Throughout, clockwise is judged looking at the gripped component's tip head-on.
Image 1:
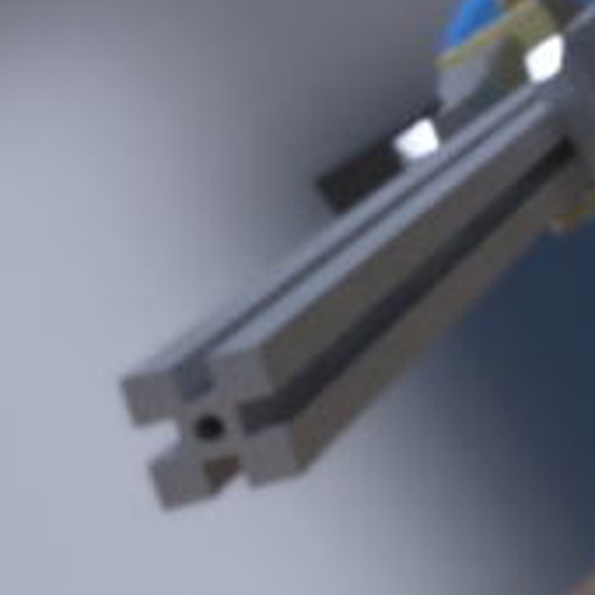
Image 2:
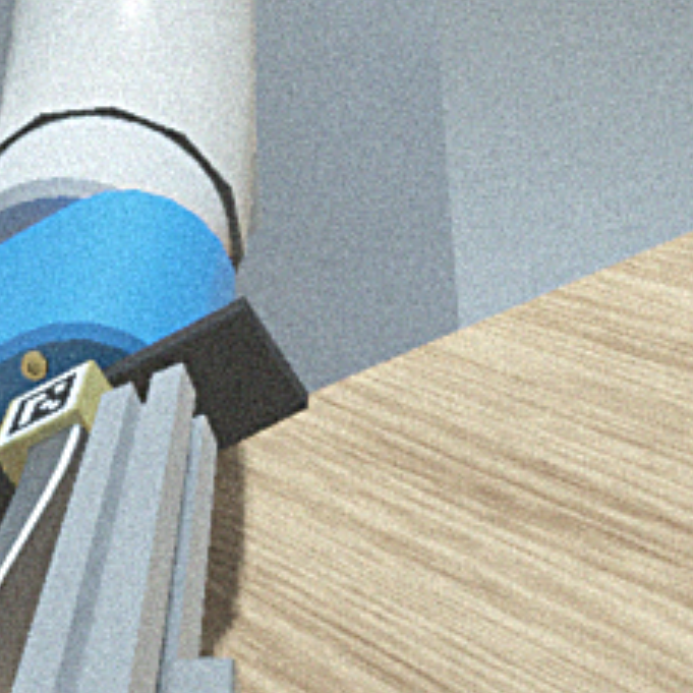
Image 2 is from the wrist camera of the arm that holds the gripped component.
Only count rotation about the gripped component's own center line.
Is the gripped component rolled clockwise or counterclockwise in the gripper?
Clockwise
